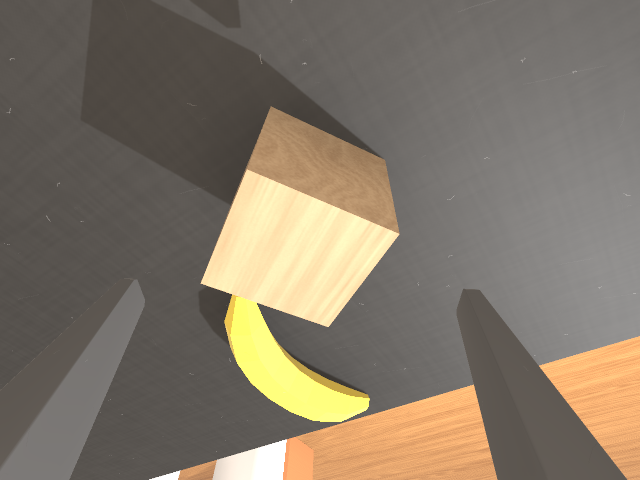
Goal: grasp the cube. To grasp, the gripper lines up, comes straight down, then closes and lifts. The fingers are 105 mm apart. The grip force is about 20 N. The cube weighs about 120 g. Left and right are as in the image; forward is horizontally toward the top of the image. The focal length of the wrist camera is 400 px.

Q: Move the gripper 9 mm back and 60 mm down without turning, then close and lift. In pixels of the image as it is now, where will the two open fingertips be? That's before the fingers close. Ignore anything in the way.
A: (197, 210) and (424, 216)

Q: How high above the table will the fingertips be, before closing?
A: 24 mm

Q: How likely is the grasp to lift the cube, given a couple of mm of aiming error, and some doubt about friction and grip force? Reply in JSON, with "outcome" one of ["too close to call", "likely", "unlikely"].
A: {"outcome": "likely"}

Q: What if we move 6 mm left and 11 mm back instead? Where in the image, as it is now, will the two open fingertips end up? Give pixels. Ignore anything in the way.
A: (133, 311) and (436, 321)

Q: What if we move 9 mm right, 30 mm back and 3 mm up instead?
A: (184, 353) and (469, 363)
